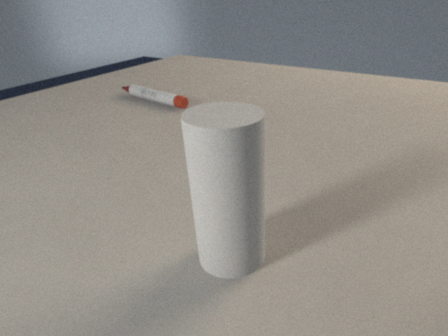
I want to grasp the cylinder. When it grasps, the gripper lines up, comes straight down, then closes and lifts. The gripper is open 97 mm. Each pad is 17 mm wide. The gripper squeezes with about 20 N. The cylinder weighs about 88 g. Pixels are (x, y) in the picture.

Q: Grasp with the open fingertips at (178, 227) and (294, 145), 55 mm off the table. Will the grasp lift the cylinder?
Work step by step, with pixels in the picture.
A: Way in: clear.
The fingers overlap it by 30 mm from their tips.
Width at the pads: 37 mm
Once gripped, the pads press on it about 15° from head-on.
Weight: about 88 g
Center of mass: (228, 193), 13 mm horizontally from the middle of where it's gripped
The pads can hold that.
Answer: Yes.
